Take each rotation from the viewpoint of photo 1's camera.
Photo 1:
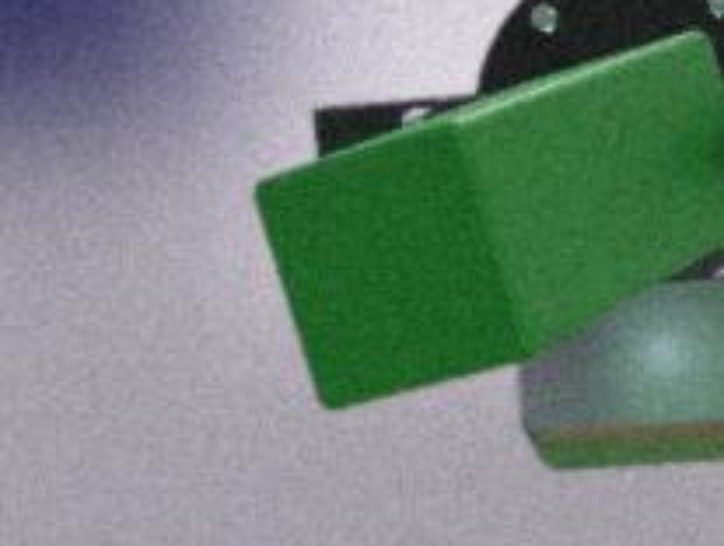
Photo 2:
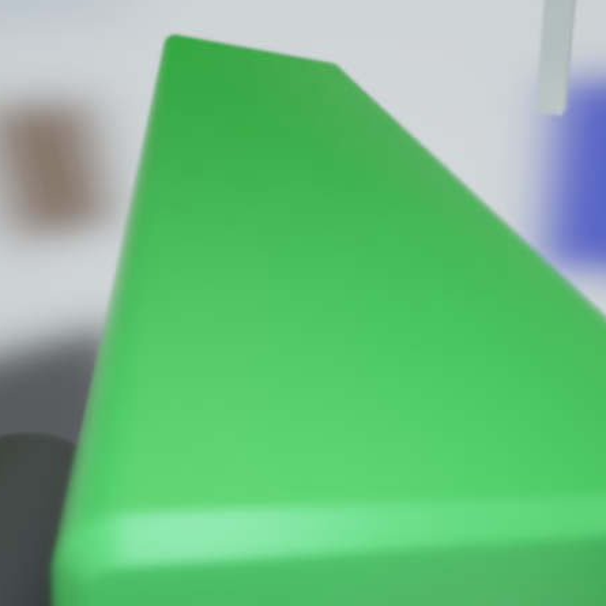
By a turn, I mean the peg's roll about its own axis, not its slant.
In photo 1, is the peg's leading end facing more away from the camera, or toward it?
toward
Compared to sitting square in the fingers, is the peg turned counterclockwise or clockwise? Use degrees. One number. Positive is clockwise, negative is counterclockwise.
-13
